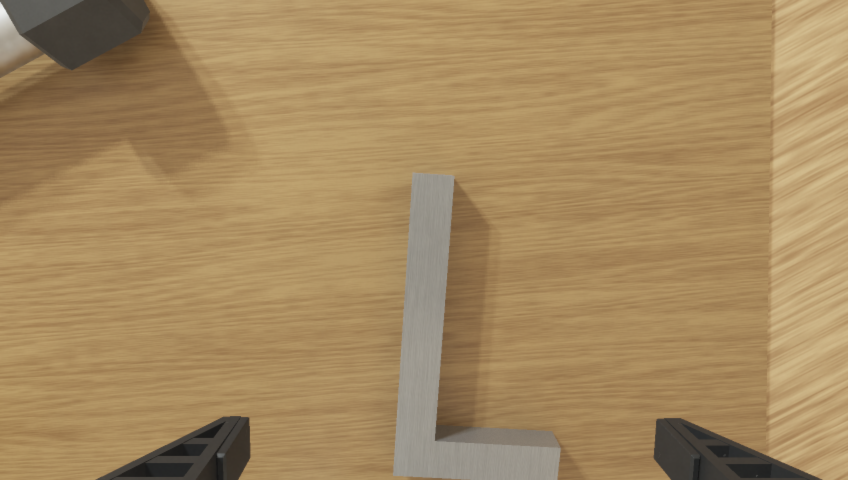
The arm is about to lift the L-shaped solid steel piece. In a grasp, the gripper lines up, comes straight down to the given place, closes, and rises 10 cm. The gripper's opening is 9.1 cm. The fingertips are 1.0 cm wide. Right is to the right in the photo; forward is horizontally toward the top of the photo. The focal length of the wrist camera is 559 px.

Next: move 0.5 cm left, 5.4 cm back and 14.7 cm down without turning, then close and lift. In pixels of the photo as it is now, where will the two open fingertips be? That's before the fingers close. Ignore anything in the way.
[329, 396] and [512, 396]

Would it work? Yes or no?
Yes

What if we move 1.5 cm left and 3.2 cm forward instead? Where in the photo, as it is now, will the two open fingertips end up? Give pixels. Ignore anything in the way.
[175, 299] and [595, 302]

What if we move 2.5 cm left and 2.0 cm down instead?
[173, 400] and [525, 402]
